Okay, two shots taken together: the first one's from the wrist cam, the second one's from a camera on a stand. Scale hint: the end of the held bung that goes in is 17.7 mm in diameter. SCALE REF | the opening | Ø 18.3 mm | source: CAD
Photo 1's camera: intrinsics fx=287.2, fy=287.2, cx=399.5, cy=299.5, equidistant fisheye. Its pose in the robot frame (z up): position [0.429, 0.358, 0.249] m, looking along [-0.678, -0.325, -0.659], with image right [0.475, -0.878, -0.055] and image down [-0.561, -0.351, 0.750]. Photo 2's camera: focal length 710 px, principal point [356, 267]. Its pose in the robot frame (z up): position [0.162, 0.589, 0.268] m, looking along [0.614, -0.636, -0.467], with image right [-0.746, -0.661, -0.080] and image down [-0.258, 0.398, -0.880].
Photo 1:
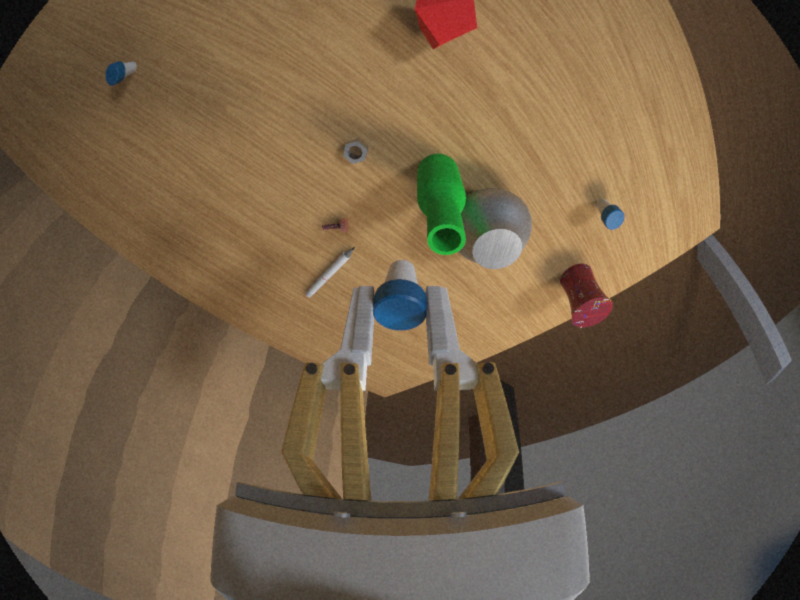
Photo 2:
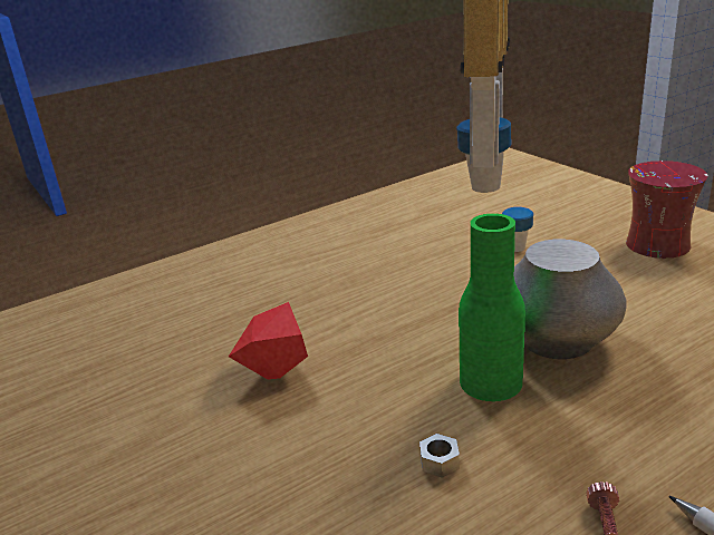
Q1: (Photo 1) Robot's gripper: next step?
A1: Tilt the held bung's rear end 2° away from the camera, pivoting on its leading end. Move the held bung 25.8 mm right and 3.6 mm away from the camera. Then slide it straight in.
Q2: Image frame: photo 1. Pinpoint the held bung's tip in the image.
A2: [401, 269]
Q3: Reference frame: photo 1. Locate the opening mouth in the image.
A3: [446, 240]
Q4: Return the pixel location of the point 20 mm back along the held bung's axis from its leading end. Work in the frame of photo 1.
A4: [400, 296]
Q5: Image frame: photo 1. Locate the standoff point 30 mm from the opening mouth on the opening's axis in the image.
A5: [450, 273]
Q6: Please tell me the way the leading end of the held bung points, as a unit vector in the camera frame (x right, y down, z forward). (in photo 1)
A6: [0.04, -0.72, 0.69]
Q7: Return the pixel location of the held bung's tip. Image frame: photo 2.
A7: [486, 187]
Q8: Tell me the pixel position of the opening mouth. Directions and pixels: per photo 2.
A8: [492, 222]
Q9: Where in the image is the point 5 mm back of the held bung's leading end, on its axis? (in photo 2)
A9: [485, 177]
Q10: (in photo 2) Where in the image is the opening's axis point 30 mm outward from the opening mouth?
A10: [493, 169]
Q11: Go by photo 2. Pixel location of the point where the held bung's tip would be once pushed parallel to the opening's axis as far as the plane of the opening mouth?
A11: [485, 243]
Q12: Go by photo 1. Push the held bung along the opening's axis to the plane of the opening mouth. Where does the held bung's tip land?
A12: [404, 236]
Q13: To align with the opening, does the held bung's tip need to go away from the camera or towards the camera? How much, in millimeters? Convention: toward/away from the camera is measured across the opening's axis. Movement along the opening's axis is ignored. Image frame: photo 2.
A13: 25.8 mm away
